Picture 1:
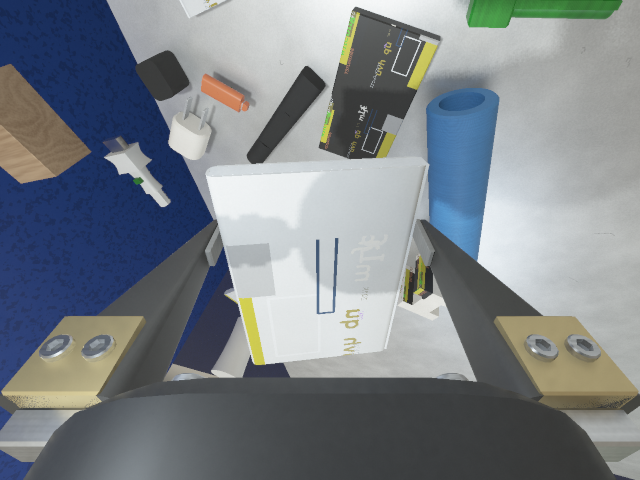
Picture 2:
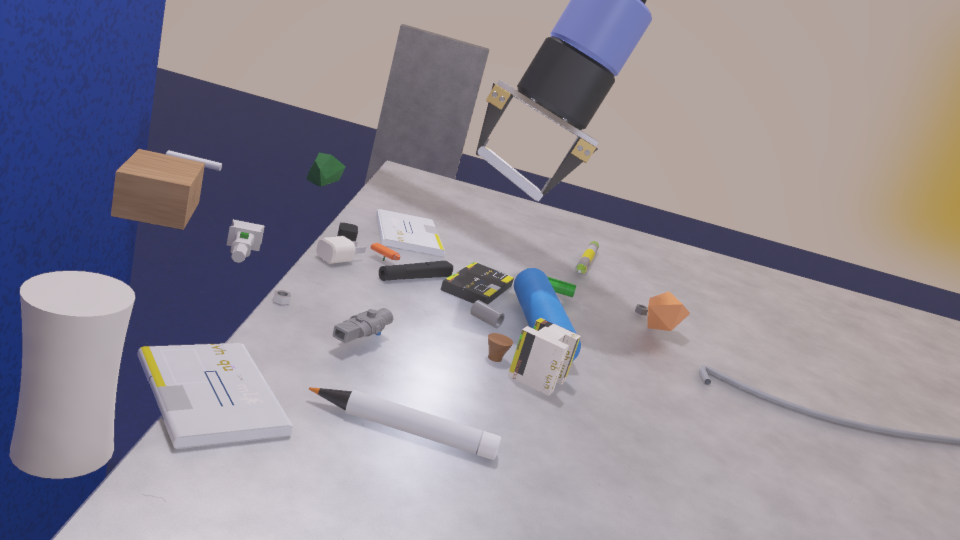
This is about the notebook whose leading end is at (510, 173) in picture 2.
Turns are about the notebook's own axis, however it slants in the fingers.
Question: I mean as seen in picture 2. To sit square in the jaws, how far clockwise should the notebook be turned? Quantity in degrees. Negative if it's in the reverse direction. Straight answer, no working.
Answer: -7
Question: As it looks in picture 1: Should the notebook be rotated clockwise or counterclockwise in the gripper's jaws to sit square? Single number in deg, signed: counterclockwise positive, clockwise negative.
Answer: -7
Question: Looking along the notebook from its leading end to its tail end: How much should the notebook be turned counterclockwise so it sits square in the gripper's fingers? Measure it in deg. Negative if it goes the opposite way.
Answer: 7
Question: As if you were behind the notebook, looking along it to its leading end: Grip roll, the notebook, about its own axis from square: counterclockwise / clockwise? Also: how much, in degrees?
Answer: 7° counterclockwise
